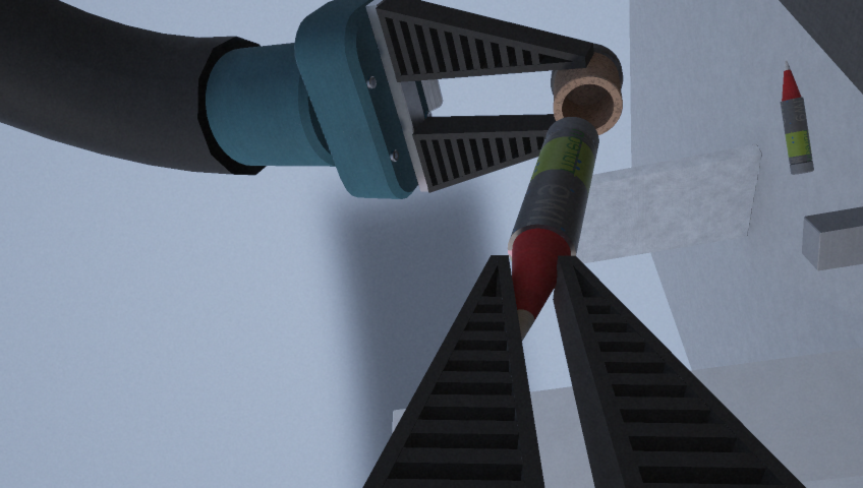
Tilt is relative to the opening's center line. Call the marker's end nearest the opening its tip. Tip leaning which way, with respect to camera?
Away from the camera.
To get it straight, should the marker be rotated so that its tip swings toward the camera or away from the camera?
Toward the camera
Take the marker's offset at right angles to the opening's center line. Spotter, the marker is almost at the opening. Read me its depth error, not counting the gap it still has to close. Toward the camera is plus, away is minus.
+1.8 mm
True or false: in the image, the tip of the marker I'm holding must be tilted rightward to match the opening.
False
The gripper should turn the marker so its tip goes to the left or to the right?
So the tip goes to the left.
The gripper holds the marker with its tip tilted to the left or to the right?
The tip is tilted to the right.
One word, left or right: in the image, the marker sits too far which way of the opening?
left
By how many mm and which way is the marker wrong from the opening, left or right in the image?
5.3 mm left
